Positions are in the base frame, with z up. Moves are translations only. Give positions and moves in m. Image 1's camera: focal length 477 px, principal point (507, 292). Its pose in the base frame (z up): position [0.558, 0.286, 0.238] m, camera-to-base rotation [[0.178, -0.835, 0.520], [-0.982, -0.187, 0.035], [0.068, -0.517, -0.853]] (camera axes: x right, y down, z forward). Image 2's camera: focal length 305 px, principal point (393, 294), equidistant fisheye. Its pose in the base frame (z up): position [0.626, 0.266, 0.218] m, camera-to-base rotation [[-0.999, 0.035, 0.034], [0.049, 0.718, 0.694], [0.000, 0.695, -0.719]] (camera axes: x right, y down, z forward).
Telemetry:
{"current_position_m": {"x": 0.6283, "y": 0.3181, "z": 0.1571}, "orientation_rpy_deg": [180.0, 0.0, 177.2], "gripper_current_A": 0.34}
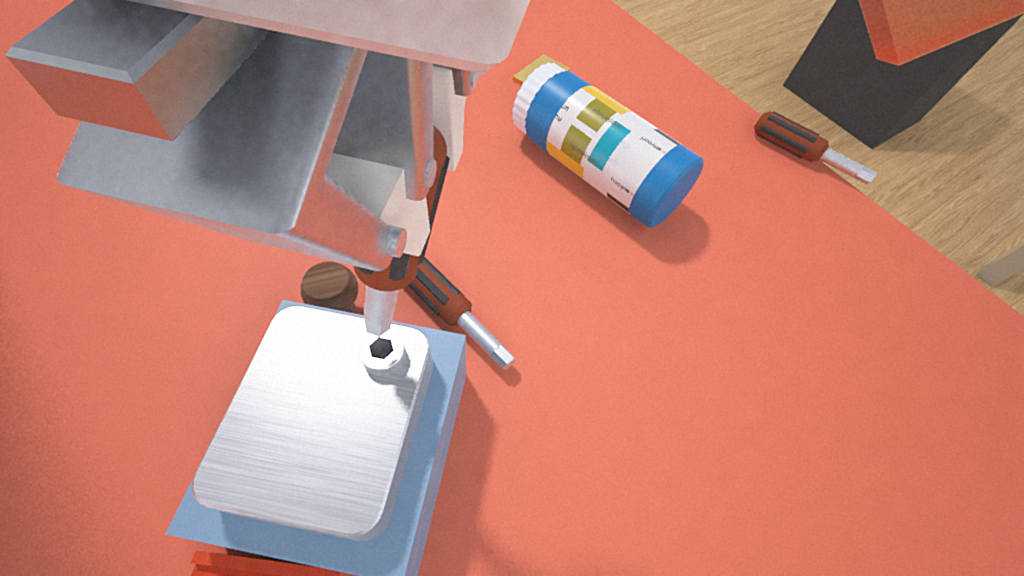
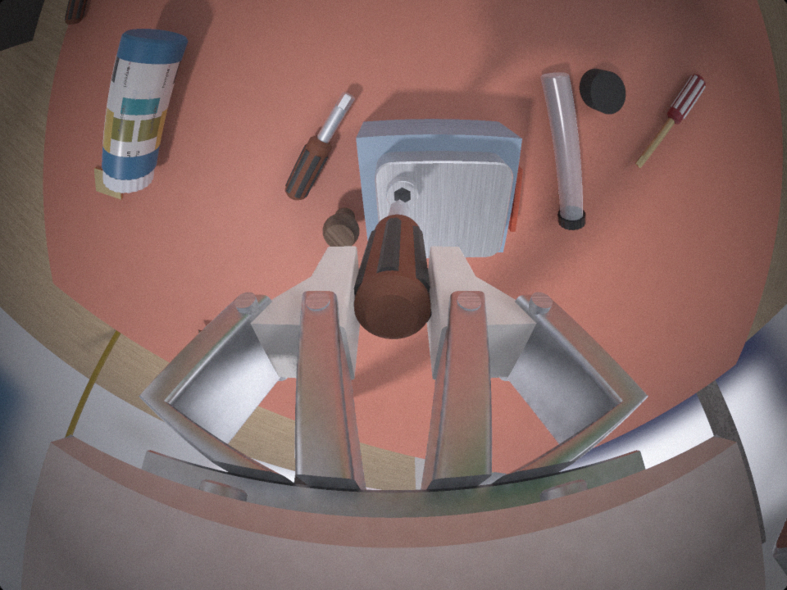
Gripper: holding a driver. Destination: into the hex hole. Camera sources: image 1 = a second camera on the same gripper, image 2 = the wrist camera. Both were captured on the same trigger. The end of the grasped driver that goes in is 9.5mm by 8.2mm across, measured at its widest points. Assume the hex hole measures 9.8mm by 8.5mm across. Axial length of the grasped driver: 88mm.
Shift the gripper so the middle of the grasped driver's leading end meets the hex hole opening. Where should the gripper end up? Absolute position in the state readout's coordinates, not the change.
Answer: {"x": 0.6266, "y": 0.3186, "z": 0.1416}

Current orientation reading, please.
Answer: [180.0, 0.0, 177.2]
